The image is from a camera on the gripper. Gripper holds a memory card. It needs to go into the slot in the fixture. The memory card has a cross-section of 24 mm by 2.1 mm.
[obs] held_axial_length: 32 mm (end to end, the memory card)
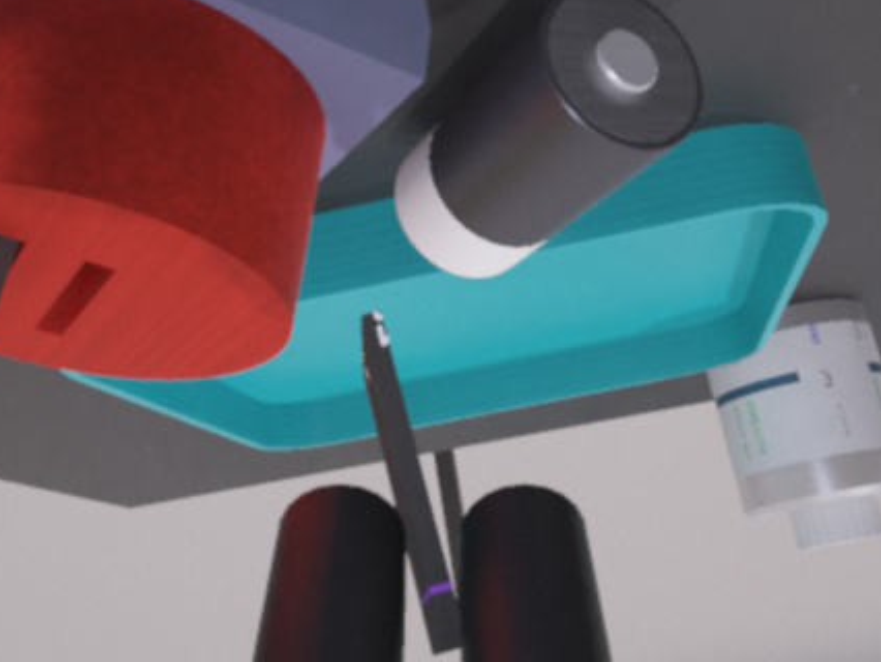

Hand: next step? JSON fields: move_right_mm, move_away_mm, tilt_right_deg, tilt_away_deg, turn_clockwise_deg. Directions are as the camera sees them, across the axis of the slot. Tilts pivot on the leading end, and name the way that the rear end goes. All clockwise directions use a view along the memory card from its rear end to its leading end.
{"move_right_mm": -34.0, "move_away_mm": 16.7, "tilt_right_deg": -22, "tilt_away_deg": -2, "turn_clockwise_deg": 28}
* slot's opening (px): (72, 301)
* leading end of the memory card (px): (370, 344)
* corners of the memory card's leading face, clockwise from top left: (360, 314), (380, 309), (379, 369), (362, 373)
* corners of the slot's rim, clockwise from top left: (85, 260), (117, 270), (61, 336), (33, 328)
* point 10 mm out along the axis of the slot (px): (49, 380)
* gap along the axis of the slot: 5.2 mm
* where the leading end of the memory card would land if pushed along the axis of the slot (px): (376, 301)
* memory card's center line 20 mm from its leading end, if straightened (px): (345, 530)
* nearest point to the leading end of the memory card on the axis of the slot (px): (61, 342)
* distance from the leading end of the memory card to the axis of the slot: 37.9 mm
